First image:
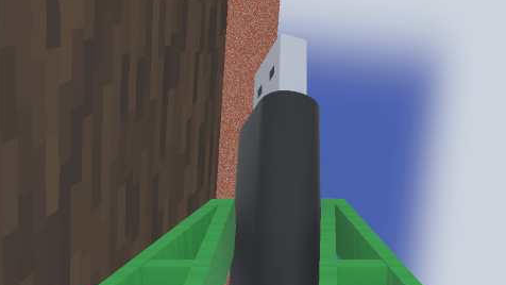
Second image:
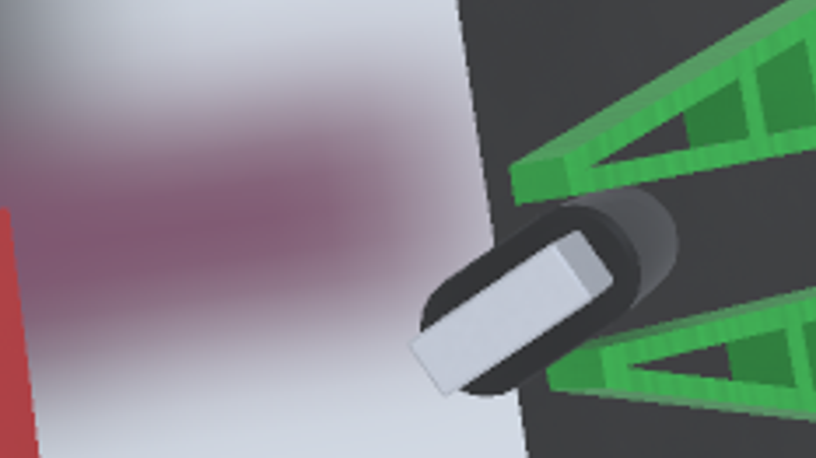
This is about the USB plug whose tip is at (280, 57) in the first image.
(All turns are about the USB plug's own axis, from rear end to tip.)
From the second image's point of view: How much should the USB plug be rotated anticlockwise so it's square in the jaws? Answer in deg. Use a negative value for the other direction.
-25
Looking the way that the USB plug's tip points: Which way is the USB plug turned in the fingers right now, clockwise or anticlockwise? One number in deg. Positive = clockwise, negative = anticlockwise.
25
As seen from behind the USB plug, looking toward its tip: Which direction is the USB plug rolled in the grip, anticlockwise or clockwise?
Clockwise
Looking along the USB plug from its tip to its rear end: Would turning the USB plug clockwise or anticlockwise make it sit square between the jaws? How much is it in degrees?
Clockwise, 25°
